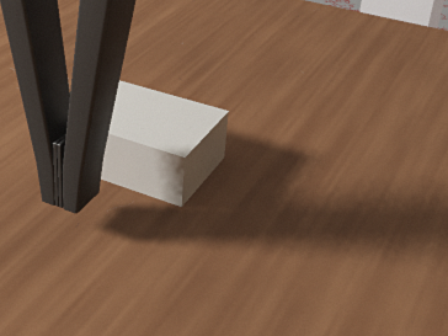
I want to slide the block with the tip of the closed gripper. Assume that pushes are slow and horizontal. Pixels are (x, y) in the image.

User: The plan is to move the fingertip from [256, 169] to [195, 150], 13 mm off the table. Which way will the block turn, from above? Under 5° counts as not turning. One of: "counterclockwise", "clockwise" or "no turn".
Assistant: no turn
